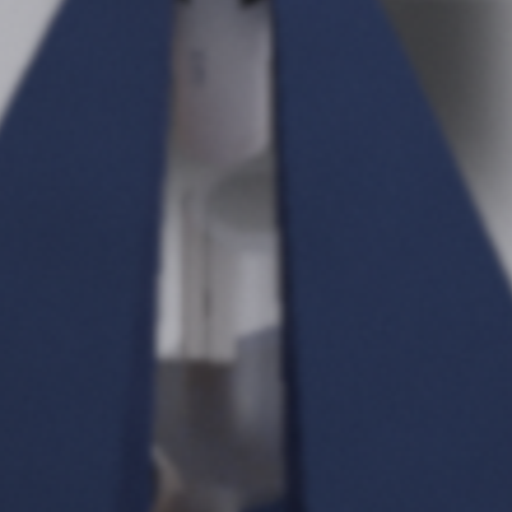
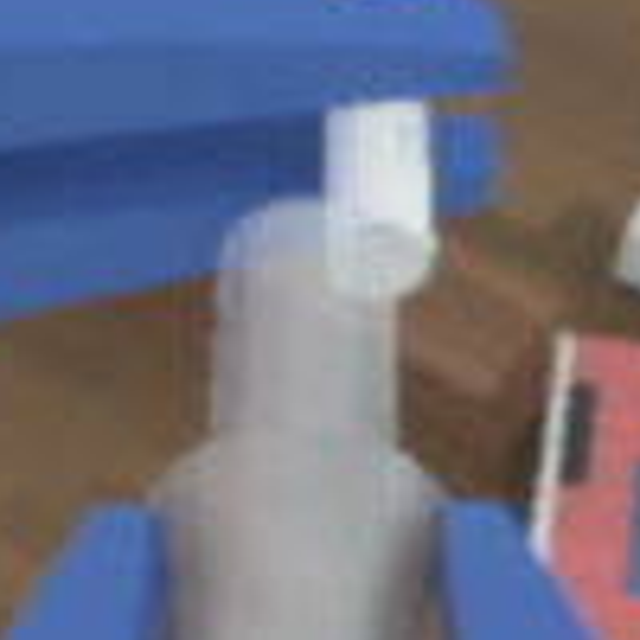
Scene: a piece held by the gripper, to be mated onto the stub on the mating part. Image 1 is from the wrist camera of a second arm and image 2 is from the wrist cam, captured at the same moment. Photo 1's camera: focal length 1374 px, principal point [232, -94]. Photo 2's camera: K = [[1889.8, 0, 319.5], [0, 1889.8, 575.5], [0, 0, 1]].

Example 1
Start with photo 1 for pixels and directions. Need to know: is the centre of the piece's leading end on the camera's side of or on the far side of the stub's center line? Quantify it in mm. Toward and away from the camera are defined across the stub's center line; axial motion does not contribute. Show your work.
Photo 1: leading end at [255, 201], stub at [222, 135]
Photo 2: leading end at [306, 260], stub at [378, 260]
Let g be the gap along the axis, d the offset away from photo 1's camera, and s the offset to the right in photo 1
s ≈ 2.6 mm
In photo 1 it looks 5.1 mm out along the axis: 0.79 g - 0.61 d + 0.01 s = 5.1
In photo 2 it looks -4.7 mm across the axis (right is positive): 1.0 d + 0.03 s = -4.7
Solving: g = 2.7 mm, d = -4.8 mm
Answer: camera's side, 4.8 mm

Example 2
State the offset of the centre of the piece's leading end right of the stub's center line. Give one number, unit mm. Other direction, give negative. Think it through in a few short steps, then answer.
Leading end at [255, 201], stub at [222, 135]
Gap along the axis ≈ 2.7 mm
Pushed straight on, it lands at [255, 174]
Its miss has a component of 33.2 px right
Scale that way ≈ 12.71 px/mm
Offset = 33.2 / 12.71 = 2.6 mm
Answer: 2.6

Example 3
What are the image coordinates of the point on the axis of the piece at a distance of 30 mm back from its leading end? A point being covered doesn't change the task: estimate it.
[245, 470]

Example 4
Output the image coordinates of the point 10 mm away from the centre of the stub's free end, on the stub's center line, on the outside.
[222, 231]

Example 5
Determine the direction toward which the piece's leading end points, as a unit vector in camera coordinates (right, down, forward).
[0.02, -0.89, -0.46]

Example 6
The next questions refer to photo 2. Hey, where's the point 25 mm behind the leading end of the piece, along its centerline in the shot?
[297, 570]

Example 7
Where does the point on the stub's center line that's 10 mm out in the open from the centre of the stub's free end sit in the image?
[380, 369]

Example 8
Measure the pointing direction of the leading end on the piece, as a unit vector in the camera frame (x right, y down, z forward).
[0.02, -0.82, 0.57]

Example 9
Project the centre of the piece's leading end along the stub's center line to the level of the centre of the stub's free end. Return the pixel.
[306, 232]
